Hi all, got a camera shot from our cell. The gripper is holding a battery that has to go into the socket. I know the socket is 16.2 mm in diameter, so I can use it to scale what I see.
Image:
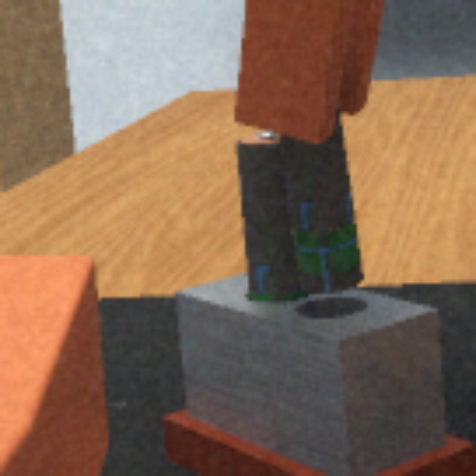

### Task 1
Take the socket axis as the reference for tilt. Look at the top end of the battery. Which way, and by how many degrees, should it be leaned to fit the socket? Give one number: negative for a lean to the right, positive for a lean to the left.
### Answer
-4°

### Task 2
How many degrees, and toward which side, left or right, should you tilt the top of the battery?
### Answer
4 degrees, right

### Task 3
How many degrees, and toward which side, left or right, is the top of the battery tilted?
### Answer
4 degrees, left
